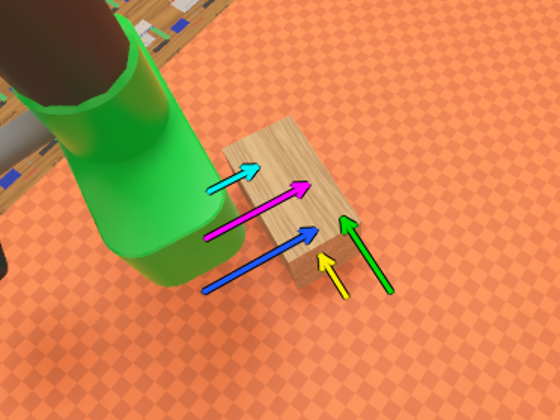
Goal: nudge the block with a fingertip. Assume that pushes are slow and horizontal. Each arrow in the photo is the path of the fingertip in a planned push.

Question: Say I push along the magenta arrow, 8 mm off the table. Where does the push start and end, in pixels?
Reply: From (206, 238) to (306, 184)

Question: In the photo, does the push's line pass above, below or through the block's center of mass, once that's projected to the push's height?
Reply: Above it

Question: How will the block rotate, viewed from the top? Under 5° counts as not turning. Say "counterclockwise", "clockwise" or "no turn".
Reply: clockwise
